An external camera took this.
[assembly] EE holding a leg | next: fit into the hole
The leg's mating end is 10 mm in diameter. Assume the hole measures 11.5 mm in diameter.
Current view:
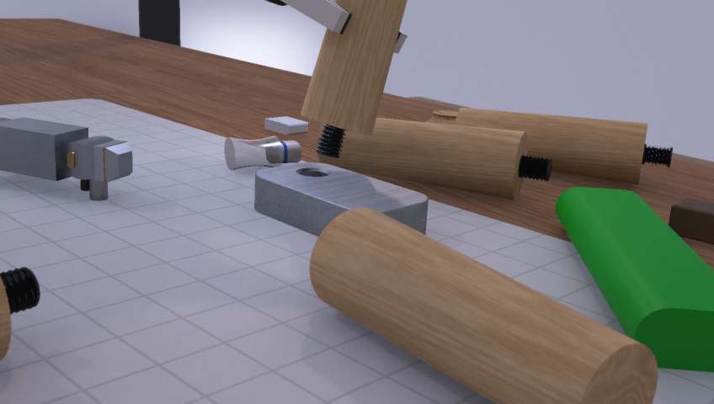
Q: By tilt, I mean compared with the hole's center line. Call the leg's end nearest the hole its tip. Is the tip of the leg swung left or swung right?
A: It's swung left.
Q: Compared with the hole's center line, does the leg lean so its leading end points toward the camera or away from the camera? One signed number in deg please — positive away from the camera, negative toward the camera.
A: -7
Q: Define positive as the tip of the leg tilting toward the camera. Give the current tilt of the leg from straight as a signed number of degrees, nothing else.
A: 7
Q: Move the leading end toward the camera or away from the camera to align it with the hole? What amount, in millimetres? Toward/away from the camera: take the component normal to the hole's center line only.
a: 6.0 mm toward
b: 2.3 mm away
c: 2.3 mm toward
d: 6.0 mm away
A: a
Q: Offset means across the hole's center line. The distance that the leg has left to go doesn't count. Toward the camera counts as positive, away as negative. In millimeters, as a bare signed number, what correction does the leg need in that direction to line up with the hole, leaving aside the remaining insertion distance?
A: 6.0
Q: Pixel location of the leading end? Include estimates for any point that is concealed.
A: (327, 154)
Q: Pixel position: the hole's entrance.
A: (313, 172)
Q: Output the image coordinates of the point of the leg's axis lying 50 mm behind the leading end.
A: (363, 27)
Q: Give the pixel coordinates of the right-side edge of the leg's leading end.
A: (339, 158)
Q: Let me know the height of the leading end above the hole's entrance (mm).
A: 5.6 mm
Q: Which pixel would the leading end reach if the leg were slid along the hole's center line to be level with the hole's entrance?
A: (326, 169)
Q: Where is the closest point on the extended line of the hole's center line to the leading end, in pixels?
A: (314, 157)
